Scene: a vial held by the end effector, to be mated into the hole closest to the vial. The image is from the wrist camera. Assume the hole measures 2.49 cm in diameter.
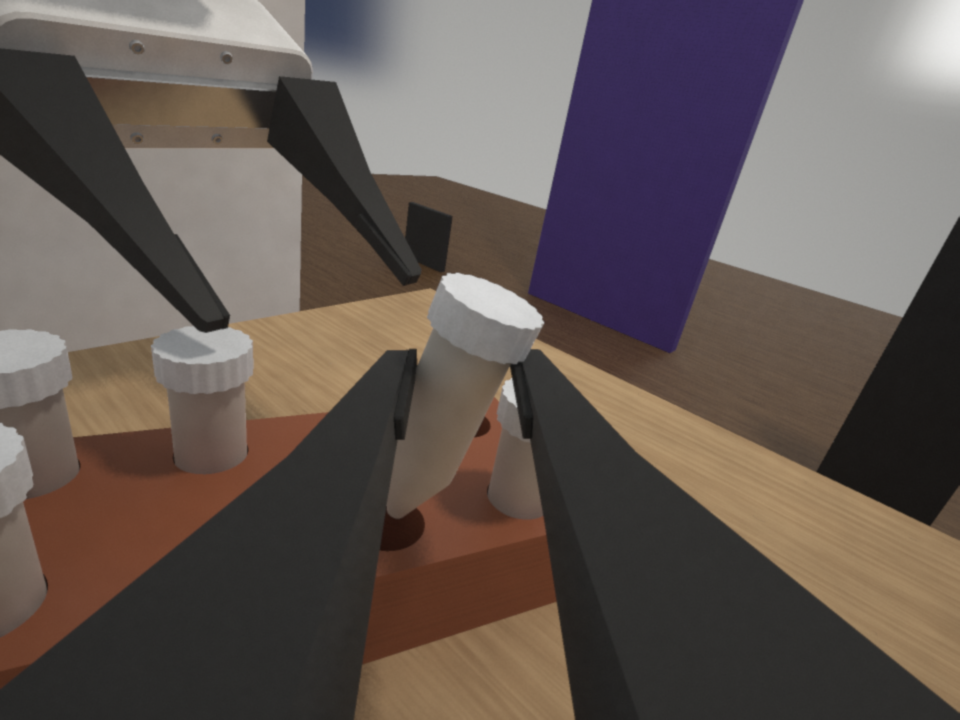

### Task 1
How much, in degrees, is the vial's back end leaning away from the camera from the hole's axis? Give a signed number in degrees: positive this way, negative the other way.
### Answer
-1
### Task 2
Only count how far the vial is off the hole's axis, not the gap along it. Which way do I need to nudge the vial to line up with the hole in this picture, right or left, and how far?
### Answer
Left, 2 mm
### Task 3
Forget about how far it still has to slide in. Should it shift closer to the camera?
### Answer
No
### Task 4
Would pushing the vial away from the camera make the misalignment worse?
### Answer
No
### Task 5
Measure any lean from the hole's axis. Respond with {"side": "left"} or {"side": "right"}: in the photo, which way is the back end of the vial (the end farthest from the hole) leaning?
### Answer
{"side": "right"}
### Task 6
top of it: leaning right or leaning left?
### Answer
right
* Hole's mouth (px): [388, 522]
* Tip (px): [395, 511]
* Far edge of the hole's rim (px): [391, 497]
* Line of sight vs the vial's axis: 48°
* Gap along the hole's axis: 6 mm
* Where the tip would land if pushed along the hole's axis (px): [394, 525]
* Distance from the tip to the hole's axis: 2 mm
